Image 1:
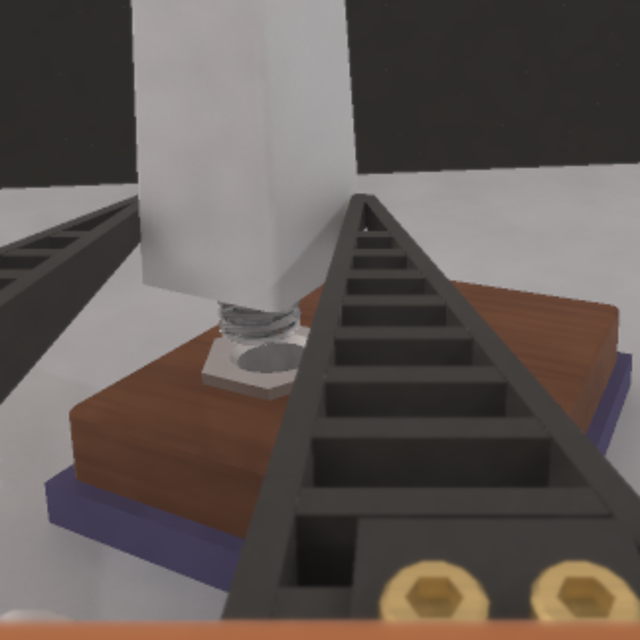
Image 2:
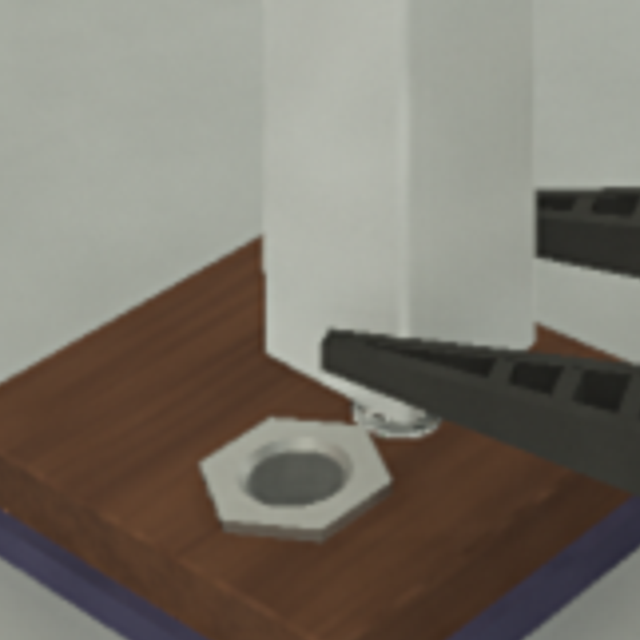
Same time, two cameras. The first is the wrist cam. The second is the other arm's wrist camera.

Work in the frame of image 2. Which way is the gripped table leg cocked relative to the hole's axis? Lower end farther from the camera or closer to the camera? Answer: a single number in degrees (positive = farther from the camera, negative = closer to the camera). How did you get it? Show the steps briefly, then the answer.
If it were straight, the gripped table leg would be seen about 56° from end-on
It's seen about 55° from end-on
Its tail end leans 56 - 55 = 1° closer to the camera, so its lower end points farther from the camera
Final answer: +1
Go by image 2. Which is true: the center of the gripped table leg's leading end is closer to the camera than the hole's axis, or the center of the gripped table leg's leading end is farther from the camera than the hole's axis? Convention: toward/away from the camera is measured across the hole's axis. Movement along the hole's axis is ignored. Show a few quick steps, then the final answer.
Image 2: lower end at (400, 411), hole at (294, 471)
Image 1: lower end at (260, 327), hole at (275, 352)
Let g be the gap along the axis, d the offset away from image 2's camera, and s the offset to the right in image 2
s ≈ 18.3 mm
In image 2 it looks 7.6 mm out along the axis: 0.81 g + 0.58 d - 0.02 s = 7.6
In image 1 it looks -2.6 mm across the axis (right is positive): 0.98 d + 0.19 s = -2.6
Solving: g = 14.3 mm, d = -6.2 mm
Final answer: closer
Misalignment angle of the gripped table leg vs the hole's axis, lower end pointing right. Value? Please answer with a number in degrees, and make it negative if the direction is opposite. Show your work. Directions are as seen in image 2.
Lower end at (400, 411)
50 mm back along its center line: (398, 112)
If it were straight, that would be at (382, 111)
The difference has a component of 16.5 px right
At about 7.11 px/mm, that's 16.5 / 7.11 = 2.3 mm
Its tail end leans asin(2.3 / 50) = 3° that way, so its lower end points left
Final answer: -3
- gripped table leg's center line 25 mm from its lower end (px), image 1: (253, 205)
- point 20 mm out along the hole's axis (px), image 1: (271, 267)
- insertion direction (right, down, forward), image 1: [0.00, 0.98, 0.21]
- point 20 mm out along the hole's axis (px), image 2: (283, 370)
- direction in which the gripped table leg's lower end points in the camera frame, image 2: [0.03, 0.69, 0.73]
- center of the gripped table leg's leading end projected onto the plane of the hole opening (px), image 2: (404, 484)
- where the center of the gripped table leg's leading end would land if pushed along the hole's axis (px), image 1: (263, 394)
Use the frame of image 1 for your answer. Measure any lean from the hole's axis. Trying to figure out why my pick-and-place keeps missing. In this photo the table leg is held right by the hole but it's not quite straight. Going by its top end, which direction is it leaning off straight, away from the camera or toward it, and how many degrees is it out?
Toward the camera, 3°
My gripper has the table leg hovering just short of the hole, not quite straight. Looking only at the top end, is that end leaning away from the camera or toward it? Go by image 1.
Toward the camera.
